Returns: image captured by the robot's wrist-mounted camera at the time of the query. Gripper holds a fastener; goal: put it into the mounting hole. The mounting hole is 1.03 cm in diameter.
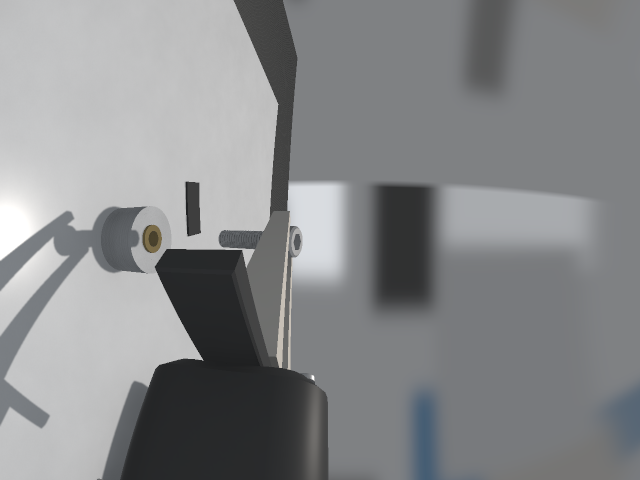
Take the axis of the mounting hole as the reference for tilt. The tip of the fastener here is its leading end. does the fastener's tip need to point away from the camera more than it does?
no
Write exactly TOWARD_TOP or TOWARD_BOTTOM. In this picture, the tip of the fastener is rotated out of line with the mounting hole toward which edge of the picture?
TOWARD_TOP
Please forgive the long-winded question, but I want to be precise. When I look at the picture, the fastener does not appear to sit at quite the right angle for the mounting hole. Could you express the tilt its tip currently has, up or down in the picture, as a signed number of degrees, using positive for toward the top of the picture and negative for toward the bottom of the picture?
+1.5°
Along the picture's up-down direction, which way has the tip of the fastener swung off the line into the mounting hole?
Upward
